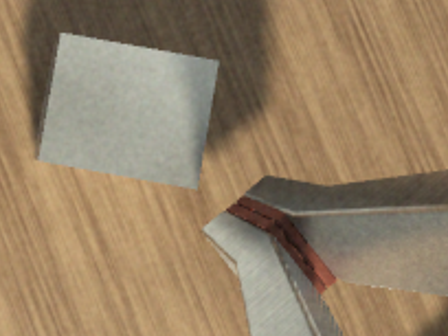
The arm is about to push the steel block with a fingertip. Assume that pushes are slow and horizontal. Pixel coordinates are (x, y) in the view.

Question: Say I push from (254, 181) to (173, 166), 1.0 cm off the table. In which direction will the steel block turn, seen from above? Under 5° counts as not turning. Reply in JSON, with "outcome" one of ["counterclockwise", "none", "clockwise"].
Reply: {"outcome": "clockwise"}
